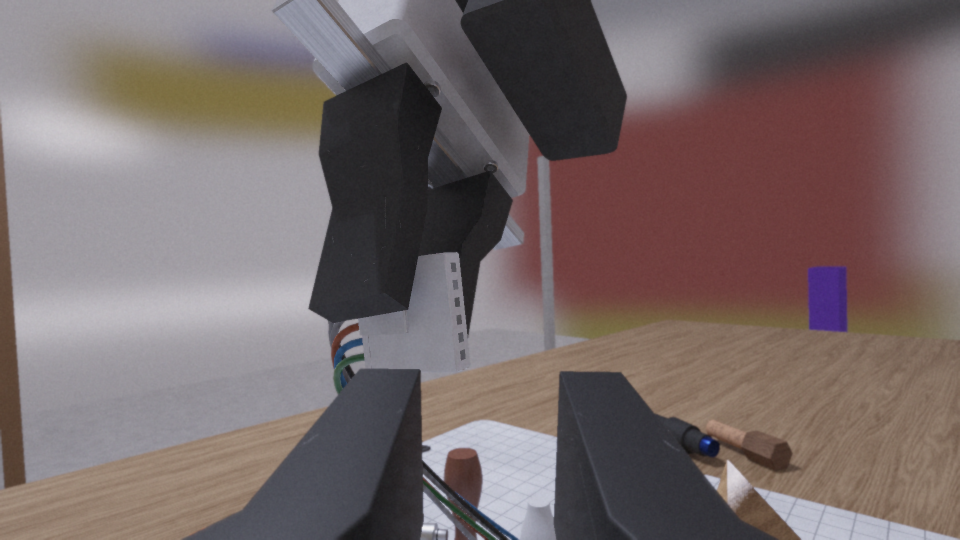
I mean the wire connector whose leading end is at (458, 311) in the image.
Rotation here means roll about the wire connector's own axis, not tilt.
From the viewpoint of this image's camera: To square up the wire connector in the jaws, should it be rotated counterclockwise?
No
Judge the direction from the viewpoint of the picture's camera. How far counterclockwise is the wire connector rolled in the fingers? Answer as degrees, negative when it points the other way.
32
